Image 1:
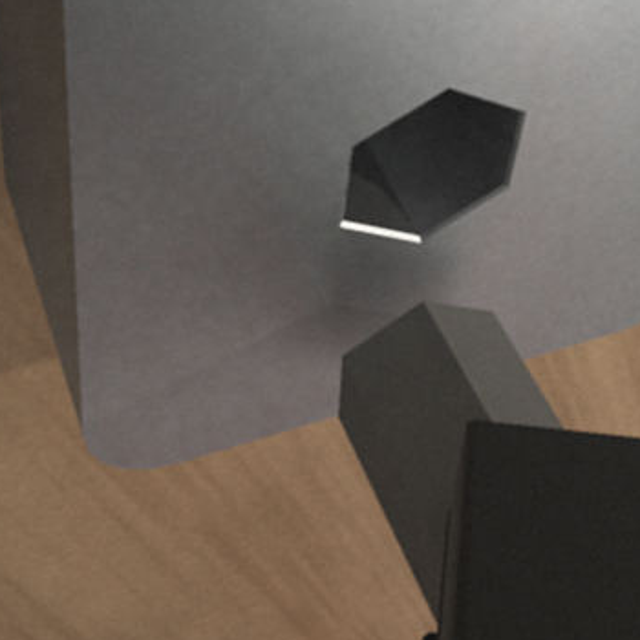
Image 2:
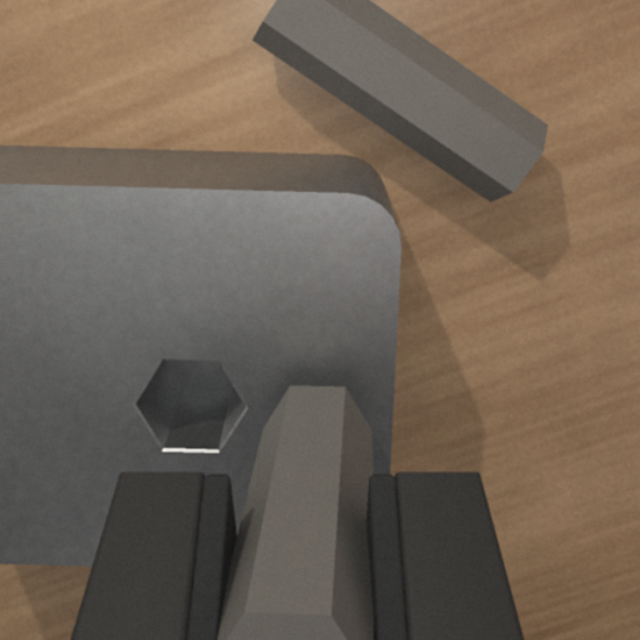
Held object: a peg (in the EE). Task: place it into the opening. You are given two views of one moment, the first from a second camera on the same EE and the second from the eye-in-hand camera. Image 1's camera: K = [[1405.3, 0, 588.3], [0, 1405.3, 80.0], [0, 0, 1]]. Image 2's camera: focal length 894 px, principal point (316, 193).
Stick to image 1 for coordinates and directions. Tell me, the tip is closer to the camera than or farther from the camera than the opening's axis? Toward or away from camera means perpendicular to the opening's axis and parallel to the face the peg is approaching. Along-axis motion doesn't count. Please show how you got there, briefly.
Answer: Image 1: tip at (415, 363), opening at (434, 168)
Image 2: tip at (317, 430), opening at (190, 406)
Let g be the gap along the axis, d the offset away from image 1's camera, and s the offset to the right in image 1
s ≈ -7.3 mm
In image 1 it looks 11.3 mm out along the axis: 0.78 g + 0.62 d + 0.03 s = 11.3
In image 2 it looks -1.5 mm out along the axis: 0.46 g - 0.59 d - 0.67 s = -1.5
Solving: g = 3.8 mm, d = 13.8 mm
Answer: Farther
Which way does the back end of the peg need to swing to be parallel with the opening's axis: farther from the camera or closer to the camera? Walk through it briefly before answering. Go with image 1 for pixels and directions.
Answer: Tip at (415, 363)
10 mm back along its center line: (475, 474)
If it were straight, that would be at (474, 478)
The difference has a component of 3.3 px closer to the camera
At about 6.97 px/mm, that's 3.3 / 6.97 = 0.5 mm
Its back end leans asin(0.5 / 10) = 3° that way, so its tip points farther from the camera
Answer: Farther
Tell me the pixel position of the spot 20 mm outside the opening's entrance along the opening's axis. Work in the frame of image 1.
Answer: (573, 406)
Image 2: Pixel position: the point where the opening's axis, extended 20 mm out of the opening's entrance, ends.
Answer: (162, 496)
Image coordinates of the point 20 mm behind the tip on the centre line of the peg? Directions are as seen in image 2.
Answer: (306, 528)
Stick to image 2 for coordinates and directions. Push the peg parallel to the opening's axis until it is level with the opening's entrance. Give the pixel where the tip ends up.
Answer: (317, 415)
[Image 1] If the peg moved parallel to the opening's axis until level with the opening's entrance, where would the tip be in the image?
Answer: (396, 324)
